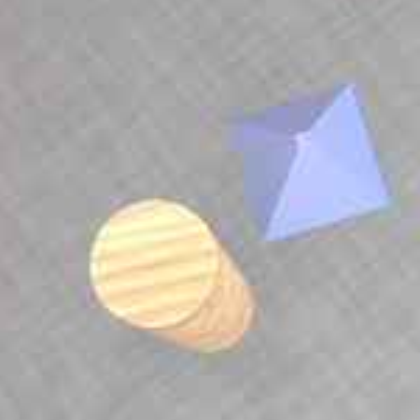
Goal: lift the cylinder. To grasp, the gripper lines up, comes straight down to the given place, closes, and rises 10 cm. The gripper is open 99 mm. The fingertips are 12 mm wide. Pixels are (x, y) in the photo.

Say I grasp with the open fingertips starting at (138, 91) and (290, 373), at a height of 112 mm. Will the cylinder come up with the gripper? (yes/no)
no
